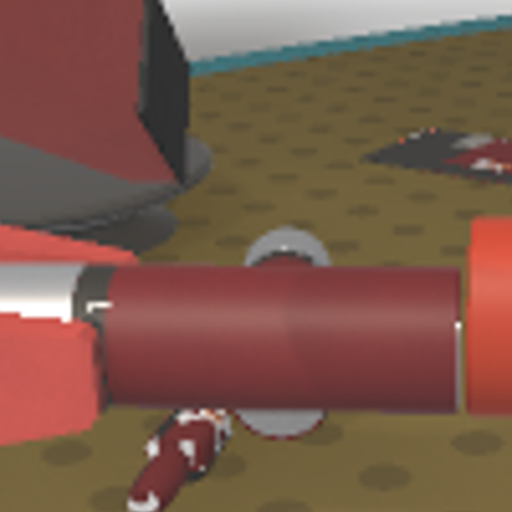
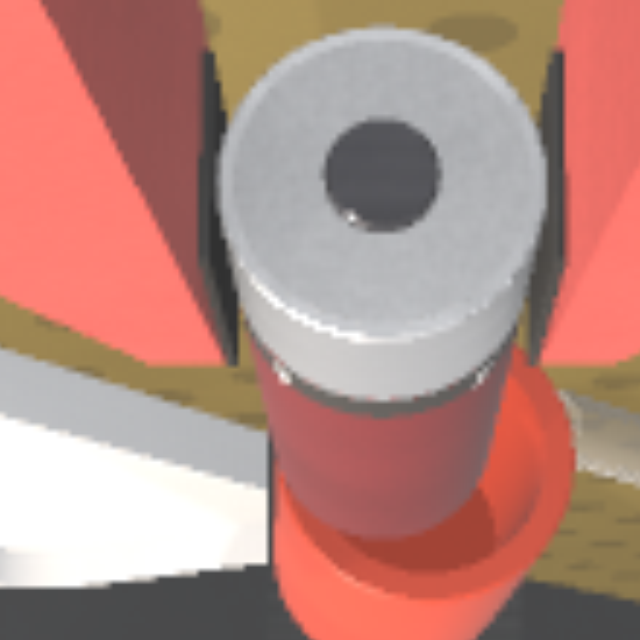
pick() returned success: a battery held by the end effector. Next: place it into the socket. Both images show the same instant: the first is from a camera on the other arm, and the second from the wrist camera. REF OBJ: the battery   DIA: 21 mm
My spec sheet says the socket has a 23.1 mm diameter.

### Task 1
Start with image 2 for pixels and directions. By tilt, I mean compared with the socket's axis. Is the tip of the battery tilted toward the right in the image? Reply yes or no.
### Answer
yes

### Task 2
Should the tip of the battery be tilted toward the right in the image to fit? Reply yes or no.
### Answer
no

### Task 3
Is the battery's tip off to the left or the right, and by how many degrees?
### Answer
The right, 3°

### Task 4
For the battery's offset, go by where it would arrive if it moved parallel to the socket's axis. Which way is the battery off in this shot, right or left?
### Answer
It's off to the left.

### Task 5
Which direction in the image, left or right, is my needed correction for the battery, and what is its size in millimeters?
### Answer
Right, 4.4 mm

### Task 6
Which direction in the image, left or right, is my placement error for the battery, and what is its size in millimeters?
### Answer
Left, 4.4 mm

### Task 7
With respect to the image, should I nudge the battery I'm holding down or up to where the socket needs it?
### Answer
down

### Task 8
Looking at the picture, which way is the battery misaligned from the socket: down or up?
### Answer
Up

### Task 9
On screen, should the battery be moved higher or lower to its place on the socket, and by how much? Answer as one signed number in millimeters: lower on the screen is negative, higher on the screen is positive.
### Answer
-1.9 mm
